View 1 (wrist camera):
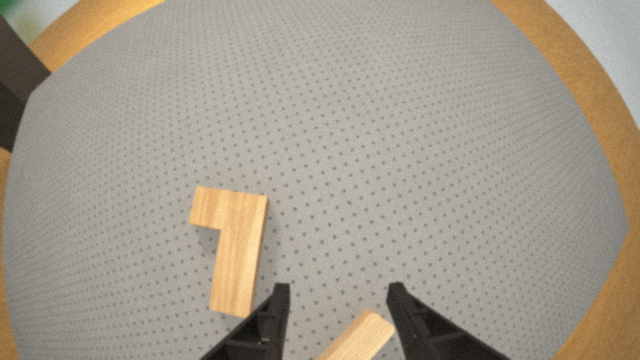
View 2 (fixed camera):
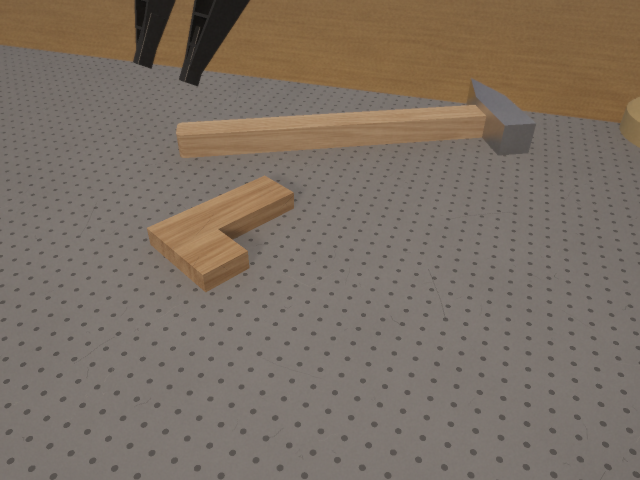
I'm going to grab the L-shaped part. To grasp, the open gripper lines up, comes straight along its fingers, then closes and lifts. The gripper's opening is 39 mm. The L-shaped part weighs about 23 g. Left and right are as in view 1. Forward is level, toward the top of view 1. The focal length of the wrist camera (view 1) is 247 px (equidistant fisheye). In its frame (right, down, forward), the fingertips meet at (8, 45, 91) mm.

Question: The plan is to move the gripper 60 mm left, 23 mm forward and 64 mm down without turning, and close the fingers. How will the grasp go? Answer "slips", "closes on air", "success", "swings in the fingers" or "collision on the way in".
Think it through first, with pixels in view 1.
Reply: Open fingertips: (215, 243) and (269, 247)
Their height above the table: 10 mm
Way in: clear.
The fingers overlap it by 5 mm from their tips.
Width at the pads: 28 mm
Once gripped, the pads press on it about 5° from head-on.
Weight: about 23 g
Center of mass: (232, 242)
The pads can hold that.
Answer: success
